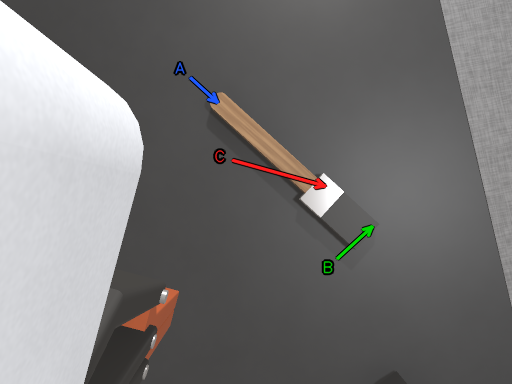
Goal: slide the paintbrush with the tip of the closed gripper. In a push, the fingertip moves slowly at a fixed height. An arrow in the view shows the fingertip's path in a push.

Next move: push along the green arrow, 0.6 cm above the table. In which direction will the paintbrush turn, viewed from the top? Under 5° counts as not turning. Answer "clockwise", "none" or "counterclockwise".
counterclockwise
